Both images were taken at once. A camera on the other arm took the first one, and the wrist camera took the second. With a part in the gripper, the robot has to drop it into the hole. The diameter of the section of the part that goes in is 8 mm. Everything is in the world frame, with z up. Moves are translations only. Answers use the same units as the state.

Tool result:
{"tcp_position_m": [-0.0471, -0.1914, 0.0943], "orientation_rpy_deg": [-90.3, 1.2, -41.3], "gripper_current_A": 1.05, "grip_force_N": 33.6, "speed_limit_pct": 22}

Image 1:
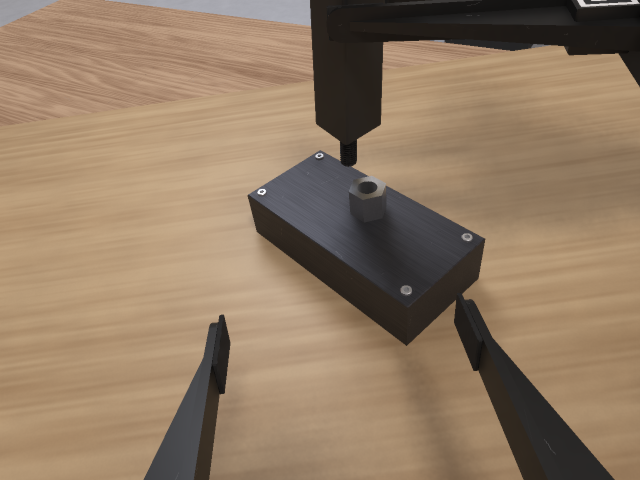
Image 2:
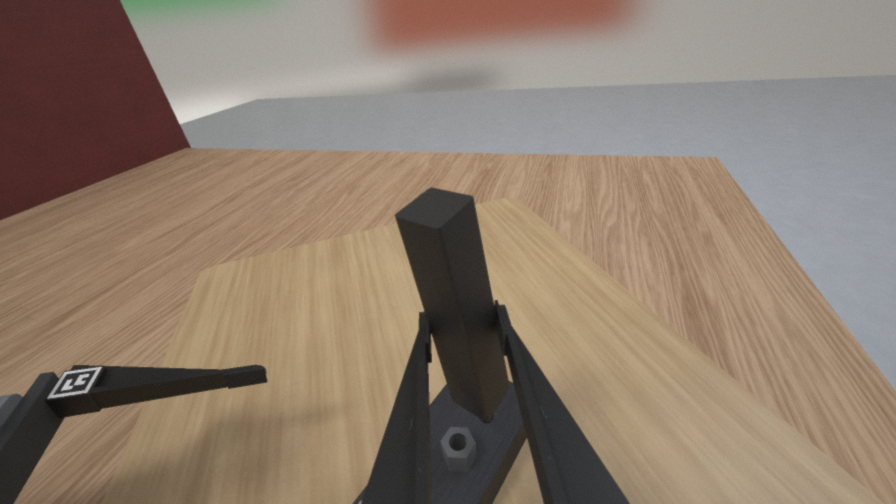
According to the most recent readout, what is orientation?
[-90.3, 1.2, -41.3]
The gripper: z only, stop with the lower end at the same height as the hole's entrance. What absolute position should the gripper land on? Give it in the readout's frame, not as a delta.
[-0.0471, -0.1914, 0.0916]
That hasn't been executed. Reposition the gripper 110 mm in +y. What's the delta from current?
[0.0000, 0.1100, 0.0000]
